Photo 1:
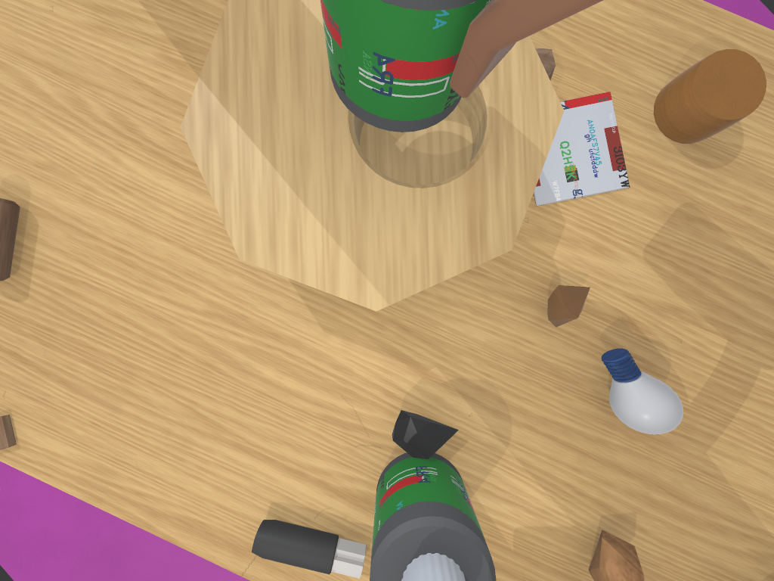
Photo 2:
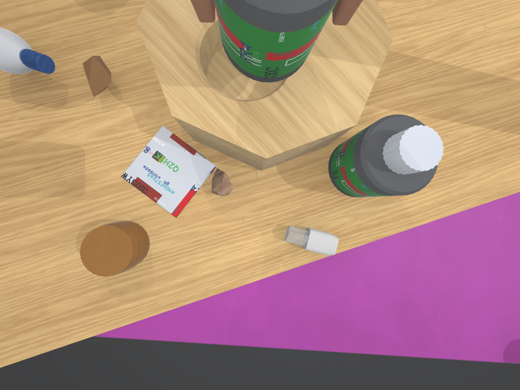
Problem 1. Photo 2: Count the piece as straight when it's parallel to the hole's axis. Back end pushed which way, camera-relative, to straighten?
Away from the camera.
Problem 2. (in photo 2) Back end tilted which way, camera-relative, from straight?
Toward the camera.
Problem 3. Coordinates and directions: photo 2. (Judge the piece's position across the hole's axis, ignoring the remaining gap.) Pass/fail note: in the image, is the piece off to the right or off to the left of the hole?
Off to the right
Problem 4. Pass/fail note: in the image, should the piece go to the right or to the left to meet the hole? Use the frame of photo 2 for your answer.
To the left
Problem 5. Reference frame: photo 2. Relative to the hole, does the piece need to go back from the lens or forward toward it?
Forward toward the lens, 0.9 mm.
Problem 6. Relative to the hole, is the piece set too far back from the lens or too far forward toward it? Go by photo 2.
Too far back from the lens, 0.9 mm.
